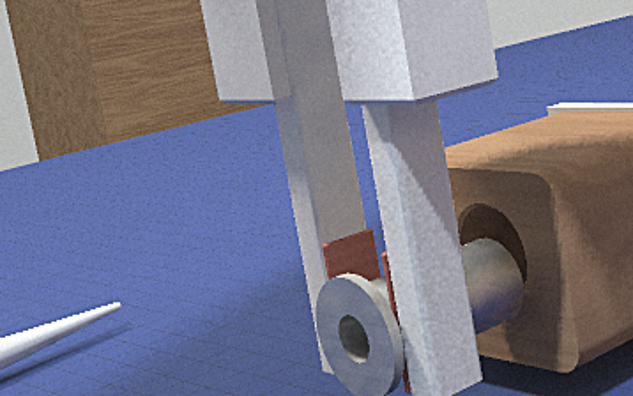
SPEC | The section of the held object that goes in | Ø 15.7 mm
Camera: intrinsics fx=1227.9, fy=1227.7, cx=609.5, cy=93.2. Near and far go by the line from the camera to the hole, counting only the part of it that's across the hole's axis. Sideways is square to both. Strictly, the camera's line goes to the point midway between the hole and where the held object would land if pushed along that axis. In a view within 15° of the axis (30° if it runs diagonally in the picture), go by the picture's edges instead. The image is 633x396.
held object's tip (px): (493, 279)
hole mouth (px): (489, 254)
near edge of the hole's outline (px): (518, 241)
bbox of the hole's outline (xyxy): [457, 207, 523, 301]
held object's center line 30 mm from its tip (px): (361, 335)
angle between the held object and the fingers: 90°
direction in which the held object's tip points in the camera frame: [0.67, -0.20, 0.72]
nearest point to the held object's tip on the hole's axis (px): (479, 258)
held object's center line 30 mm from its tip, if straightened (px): (361, 335)
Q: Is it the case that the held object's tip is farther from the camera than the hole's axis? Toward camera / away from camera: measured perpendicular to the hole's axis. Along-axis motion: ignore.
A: no
